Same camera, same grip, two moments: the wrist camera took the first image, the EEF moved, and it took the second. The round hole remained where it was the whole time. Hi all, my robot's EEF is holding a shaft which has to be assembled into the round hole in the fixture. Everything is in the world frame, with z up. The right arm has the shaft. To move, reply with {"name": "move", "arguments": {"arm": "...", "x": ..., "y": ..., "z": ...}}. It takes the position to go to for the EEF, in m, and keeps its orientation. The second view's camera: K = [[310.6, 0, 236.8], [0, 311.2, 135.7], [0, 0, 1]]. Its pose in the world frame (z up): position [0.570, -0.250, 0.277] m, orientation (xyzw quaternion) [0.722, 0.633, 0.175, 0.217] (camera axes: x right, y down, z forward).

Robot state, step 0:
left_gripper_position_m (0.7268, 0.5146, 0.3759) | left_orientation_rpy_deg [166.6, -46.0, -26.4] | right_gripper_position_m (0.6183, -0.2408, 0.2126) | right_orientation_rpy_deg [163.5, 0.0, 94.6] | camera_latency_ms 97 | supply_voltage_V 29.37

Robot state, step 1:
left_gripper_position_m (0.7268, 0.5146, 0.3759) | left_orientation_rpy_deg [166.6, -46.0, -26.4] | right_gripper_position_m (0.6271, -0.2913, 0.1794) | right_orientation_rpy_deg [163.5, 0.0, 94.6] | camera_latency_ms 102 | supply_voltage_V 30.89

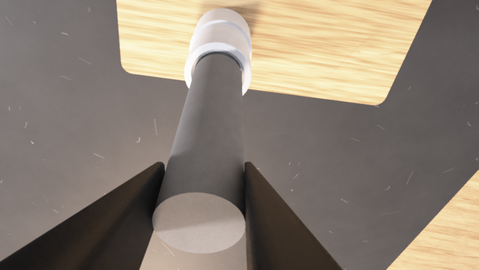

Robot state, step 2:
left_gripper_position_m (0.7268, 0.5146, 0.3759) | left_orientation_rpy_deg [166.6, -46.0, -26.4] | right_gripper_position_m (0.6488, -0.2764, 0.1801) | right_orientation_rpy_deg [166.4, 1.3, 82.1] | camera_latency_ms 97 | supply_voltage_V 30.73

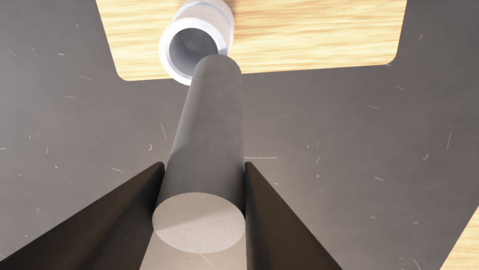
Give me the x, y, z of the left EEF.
(0.7268, 0.5146, 0.3759)
